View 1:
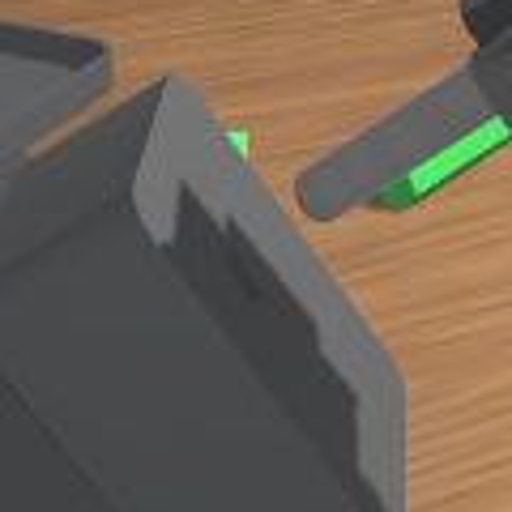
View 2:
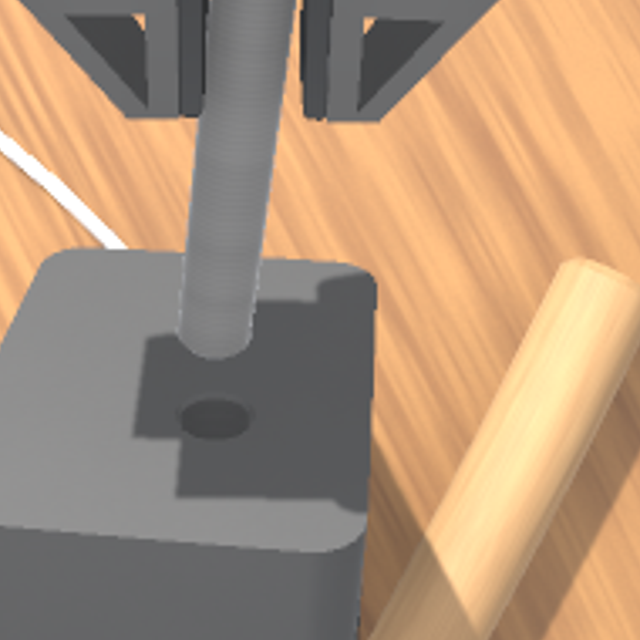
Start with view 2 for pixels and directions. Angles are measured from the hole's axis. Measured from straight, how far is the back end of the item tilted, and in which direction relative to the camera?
5.3°, toward the camera

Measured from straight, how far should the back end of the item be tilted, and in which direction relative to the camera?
5.3°, away from the camera

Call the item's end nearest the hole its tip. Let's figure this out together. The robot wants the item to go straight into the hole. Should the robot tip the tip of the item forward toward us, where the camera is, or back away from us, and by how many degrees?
Forward toward us, 5.3 degrees.

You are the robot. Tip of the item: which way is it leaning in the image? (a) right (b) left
b

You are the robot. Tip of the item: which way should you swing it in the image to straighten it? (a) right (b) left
a

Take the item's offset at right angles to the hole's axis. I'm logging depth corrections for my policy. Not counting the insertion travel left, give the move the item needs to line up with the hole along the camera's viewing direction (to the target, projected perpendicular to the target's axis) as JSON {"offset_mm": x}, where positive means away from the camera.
{"offset_mm": 4}

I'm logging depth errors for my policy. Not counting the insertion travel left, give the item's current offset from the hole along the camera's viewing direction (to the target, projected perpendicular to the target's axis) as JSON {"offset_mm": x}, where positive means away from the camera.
{"offset_mm": -4}
